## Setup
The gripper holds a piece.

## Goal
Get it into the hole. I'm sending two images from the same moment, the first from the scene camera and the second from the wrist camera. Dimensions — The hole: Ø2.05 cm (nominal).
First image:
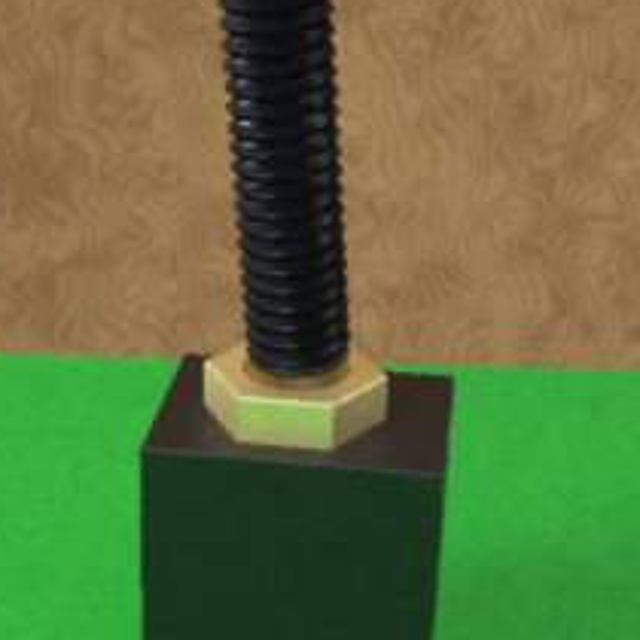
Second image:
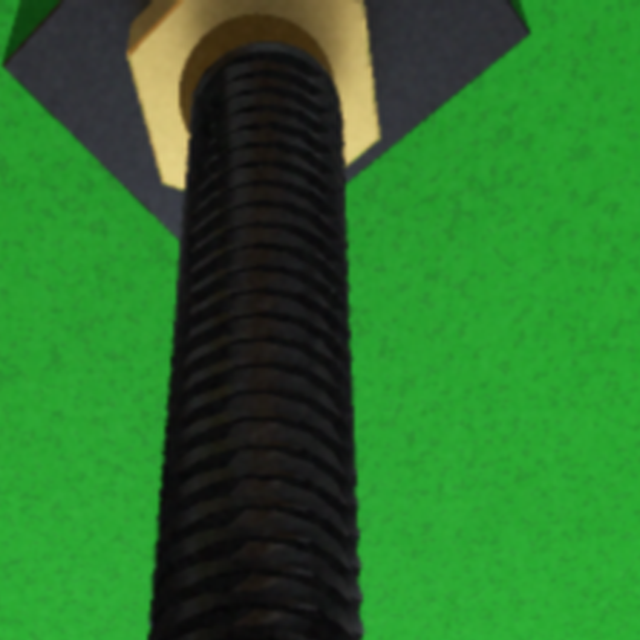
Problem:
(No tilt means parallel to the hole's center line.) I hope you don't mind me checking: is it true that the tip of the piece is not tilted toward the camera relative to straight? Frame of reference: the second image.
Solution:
No
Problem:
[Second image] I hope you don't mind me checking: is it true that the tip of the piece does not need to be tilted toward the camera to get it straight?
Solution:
Yes
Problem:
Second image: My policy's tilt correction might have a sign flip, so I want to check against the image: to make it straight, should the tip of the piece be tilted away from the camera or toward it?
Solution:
The tip should be tilted away from the camera.
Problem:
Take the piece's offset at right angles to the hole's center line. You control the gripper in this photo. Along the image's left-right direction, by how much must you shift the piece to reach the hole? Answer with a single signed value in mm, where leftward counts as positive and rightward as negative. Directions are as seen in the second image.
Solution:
+1.3 mm
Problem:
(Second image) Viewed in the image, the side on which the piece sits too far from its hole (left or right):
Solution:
Right
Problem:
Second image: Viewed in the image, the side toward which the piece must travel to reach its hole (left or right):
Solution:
Left
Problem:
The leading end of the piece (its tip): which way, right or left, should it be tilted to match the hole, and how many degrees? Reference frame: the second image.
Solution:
Left, 2°
